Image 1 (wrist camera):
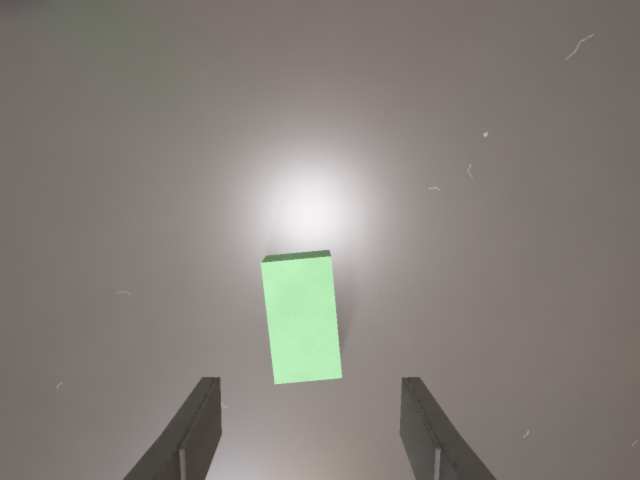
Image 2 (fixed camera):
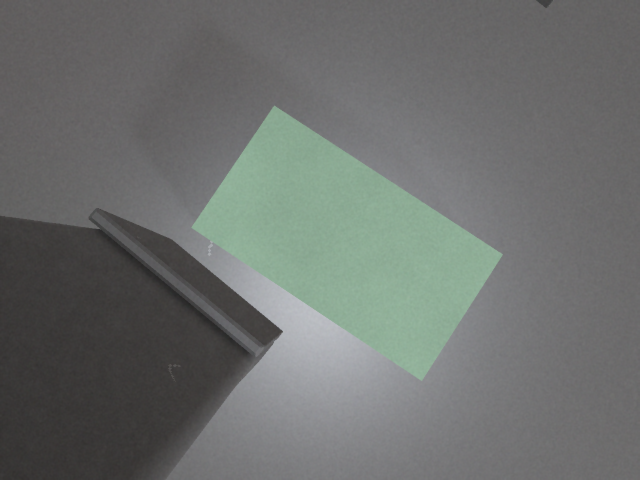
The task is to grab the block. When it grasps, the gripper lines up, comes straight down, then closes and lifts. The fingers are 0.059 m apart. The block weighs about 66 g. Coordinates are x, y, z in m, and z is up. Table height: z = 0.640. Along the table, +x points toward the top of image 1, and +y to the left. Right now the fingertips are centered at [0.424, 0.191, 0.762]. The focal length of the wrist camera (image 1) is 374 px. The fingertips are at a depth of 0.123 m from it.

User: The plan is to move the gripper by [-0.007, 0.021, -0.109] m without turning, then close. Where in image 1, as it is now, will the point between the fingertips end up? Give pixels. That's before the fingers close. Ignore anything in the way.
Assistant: [278, 316]

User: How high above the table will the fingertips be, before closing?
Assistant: 0.013 m

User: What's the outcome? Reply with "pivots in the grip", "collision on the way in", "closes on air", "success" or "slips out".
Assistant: collision on the way in
